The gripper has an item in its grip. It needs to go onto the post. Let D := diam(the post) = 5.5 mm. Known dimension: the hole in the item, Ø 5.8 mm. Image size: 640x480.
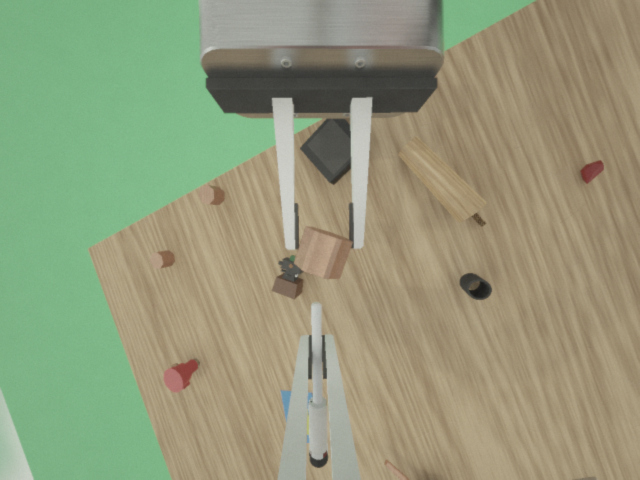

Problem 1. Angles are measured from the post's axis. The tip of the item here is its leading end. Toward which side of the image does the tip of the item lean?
Left
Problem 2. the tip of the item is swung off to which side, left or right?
left
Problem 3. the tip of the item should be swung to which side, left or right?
right
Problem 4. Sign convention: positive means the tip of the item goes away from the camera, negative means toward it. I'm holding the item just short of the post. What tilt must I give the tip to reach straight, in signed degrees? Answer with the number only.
-4
